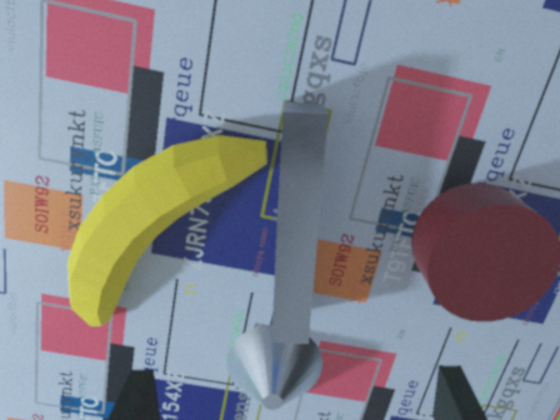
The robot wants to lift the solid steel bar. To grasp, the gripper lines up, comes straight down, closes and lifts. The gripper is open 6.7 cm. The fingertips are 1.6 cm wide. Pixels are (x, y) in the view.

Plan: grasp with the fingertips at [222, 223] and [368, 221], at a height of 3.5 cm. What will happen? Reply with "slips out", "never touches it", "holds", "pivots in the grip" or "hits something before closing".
never touches it
